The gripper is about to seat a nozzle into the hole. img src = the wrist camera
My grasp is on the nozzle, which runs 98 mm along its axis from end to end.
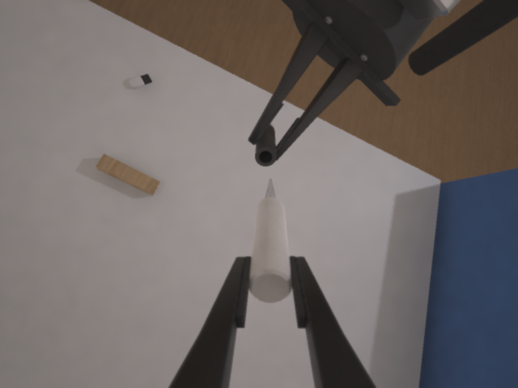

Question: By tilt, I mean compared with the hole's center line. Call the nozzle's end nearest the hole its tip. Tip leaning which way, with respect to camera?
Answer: Away from the camera.

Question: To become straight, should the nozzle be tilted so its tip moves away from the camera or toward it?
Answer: It should be tilted so its tip moves toward the camera.

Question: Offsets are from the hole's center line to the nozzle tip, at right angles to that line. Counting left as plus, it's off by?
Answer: -3.0 mm

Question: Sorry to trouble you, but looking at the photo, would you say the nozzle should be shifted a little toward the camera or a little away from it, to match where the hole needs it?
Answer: toward

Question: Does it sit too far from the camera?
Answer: Yes.

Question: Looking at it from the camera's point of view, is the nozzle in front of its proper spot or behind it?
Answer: behind
